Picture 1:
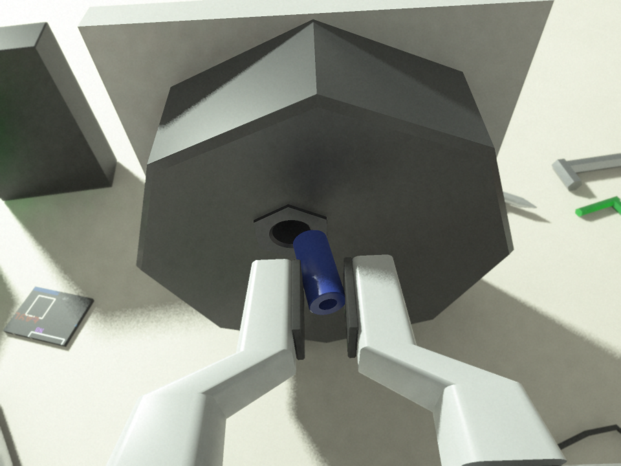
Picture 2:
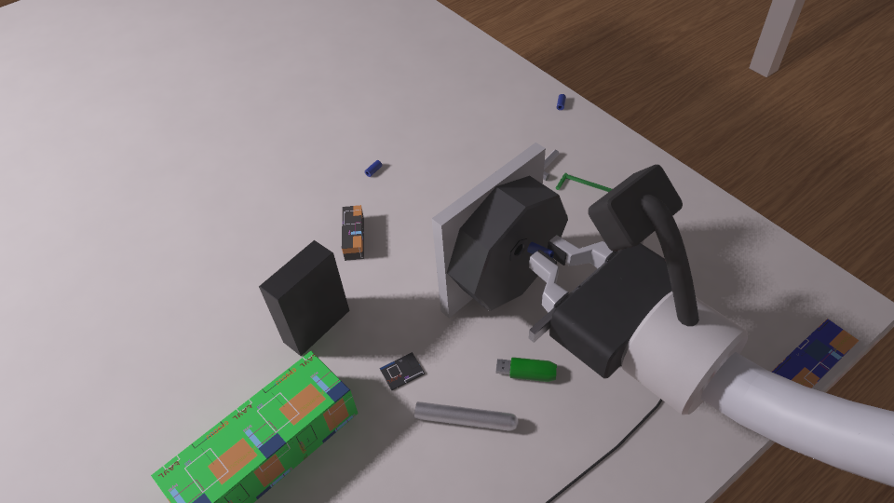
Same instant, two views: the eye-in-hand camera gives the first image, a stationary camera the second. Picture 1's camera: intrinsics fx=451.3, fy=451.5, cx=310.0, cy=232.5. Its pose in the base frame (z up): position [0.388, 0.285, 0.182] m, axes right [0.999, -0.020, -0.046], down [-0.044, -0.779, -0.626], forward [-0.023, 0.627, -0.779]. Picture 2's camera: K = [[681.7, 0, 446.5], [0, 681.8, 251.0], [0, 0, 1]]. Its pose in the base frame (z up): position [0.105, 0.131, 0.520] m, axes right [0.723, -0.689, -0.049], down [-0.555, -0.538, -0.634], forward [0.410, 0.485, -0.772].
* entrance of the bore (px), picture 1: [291, 234]
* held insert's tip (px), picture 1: [310, 241]
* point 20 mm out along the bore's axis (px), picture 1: [291, 296]
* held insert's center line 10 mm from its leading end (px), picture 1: [318, 271]
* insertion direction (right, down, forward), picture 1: [-0.02, -0.78, 0.63]
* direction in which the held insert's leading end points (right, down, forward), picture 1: [-0.21, -0.73, 0.65]
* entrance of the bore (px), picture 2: [519, 250]
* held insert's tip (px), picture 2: [530, 246]
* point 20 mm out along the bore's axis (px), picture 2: [537, 263]
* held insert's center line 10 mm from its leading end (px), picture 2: [540, 251]
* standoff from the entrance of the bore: 0.7 cm
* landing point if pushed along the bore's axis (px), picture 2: [523, 242]
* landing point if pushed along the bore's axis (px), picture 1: [309, 221]
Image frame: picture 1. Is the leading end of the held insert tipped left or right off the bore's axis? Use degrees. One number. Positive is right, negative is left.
-11
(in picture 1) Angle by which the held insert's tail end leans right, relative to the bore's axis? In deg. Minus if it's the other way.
11
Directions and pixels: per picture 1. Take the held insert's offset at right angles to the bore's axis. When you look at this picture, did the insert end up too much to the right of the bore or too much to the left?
right
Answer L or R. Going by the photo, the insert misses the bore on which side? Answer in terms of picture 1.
R
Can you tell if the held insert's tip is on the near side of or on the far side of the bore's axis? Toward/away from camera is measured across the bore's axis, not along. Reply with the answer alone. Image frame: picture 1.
near side
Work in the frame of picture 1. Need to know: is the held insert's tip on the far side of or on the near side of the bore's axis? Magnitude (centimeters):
0.6 cm to the near side
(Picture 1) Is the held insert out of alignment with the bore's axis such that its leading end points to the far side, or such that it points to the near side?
far side
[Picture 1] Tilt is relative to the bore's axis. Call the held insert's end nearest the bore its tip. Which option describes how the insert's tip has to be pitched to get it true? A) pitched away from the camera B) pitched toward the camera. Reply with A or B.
B
